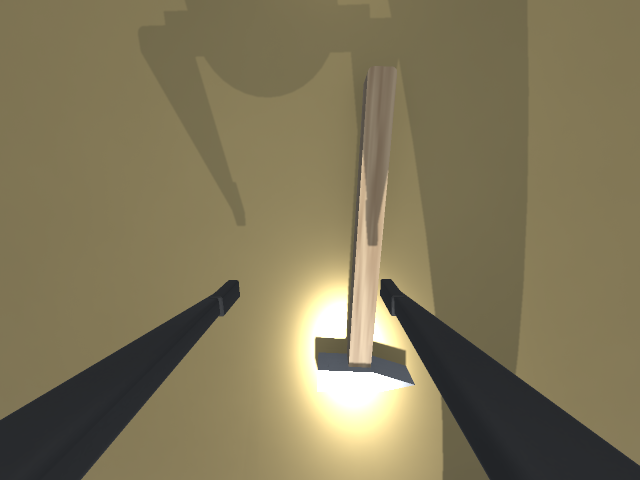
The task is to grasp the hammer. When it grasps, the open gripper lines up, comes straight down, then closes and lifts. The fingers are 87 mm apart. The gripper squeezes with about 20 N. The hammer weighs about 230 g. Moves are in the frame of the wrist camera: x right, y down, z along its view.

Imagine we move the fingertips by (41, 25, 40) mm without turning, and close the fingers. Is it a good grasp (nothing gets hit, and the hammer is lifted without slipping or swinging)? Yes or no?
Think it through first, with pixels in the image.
Open fingertips: (308, 308) and (417, 308)
Their height above the table: 8 mm
Way in: clear.
The fingers overlap it by 7 mm from their tips.
Width at the pads: 18 mm
Once gripped, the pads press on it head-on.
Weight: about 230 g
Center of mass: (356, 353), 41 mm horizontally from the middle of where it's gripped
The pads can hold that.
Answer: Yes

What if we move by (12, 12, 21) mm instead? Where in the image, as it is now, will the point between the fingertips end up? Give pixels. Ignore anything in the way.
(326, 297)

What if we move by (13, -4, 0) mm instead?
(330, 281)

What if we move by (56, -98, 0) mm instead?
(400, 129)
